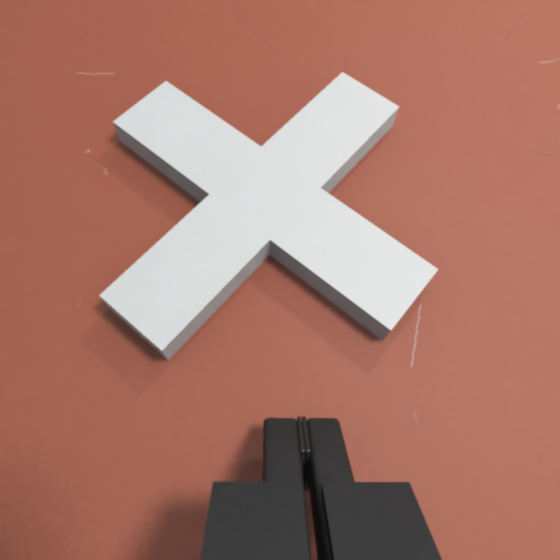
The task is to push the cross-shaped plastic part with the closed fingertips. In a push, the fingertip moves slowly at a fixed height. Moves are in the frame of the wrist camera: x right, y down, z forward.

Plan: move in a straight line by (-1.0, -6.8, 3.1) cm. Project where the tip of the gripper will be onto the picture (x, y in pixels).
(268, 217)

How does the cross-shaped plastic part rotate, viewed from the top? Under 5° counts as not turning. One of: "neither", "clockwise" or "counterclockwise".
neither

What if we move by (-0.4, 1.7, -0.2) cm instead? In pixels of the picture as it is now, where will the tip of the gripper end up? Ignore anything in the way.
(288, 496)

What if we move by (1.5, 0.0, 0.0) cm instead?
(352, 435)

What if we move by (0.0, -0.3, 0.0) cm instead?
(300, 425)
